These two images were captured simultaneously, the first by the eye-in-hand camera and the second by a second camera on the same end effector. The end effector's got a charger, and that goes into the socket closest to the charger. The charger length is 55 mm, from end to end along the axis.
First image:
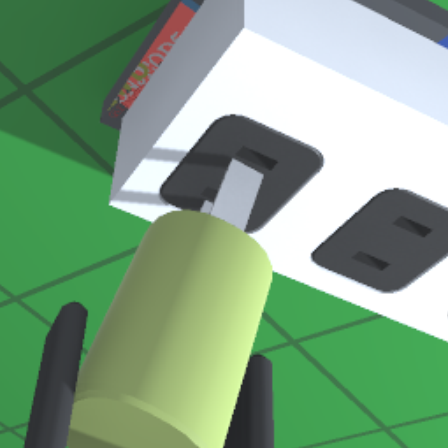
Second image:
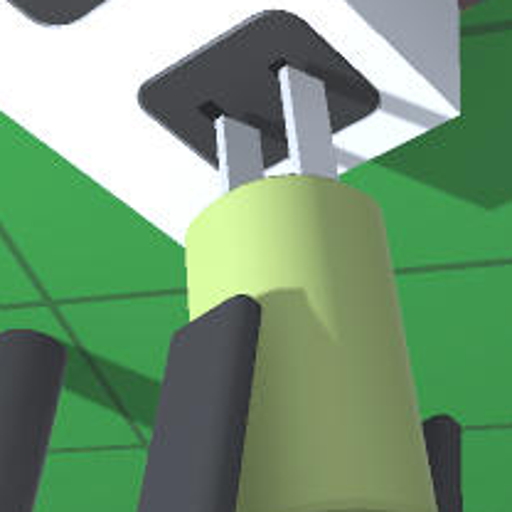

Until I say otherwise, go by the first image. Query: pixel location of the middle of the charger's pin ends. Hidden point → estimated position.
(232, 188)
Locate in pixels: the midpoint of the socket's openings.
(238, 178)
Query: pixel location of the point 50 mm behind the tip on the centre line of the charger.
(143, 420)
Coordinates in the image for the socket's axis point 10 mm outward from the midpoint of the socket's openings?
(238, 220)
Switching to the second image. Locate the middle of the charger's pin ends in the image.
(268, 99)
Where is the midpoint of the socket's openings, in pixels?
(257, 100)
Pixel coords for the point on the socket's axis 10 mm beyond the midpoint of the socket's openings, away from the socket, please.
(248, 157)
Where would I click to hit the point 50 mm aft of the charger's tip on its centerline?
(316, 496)
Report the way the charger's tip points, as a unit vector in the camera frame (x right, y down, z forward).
[-0.11, -0.77, 0.63]
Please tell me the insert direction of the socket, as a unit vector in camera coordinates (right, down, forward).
[0.10, -0.66, 0.74]
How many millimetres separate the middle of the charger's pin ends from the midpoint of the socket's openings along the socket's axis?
1.0 mm
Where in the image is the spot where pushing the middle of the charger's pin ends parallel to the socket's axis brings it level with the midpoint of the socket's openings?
(269, 93)
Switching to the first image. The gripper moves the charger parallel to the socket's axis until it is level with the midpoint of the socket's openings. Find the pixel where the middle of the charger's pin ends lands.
(232, 184)
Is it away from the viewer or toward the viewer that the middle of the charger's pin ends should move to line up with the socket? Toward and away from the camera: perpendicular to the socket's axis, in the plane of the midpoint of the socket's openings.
Toward
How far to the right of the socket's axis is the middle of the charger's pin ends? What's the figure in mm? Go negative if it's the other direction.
-1.1
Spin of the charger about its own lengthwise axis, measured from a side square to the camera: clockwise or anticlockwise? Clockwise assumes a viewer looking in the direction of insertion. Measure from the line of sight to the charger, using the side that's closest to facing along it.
Clockwise
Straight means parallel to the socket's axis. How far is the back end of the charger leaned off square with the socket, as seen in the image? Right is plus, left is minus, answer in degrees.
-14°
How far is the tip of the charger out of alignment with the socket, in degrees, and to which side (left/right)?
14 degrees, right
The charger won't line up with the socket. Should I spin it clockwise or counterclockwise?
Spin it 7° clockwise.
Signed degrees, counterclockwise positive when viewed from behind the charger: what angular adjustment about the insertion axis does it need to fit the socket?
-7
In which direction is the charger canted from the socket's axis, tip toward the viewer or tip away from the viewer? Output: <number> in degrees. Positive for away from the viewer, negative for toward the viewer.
5
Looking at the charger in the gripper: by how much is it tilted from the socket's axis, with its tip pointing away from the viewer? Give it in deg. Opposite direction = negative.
5
